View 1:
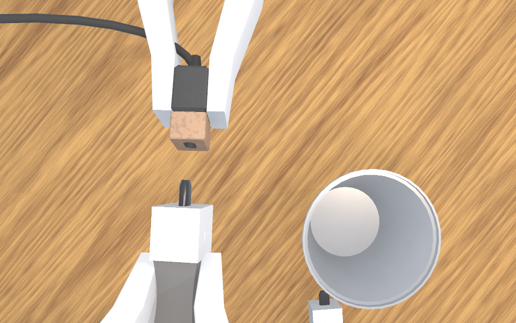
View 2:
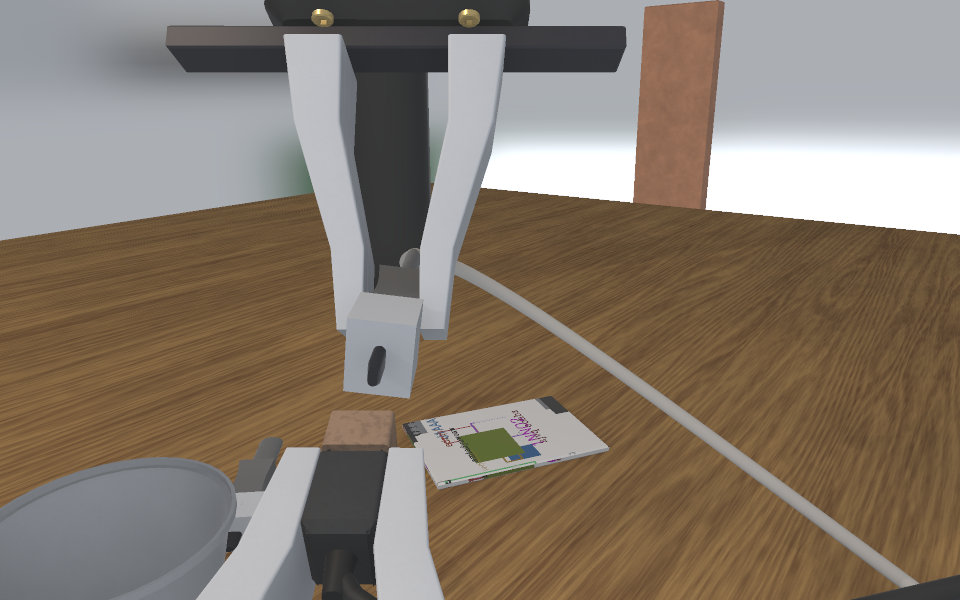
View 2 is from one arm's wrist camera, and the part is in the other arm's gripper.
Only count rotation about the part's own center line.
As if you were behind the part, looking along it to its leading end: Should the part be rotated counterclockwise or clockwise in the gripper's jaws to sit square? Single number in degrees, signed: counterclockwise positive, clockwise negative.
-7
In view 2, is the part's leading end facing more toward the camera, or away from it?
toward
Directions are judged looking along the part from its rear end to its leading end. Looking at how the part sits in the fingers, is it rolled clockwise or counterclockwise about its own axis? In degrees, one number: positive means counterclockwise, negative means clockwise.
+7
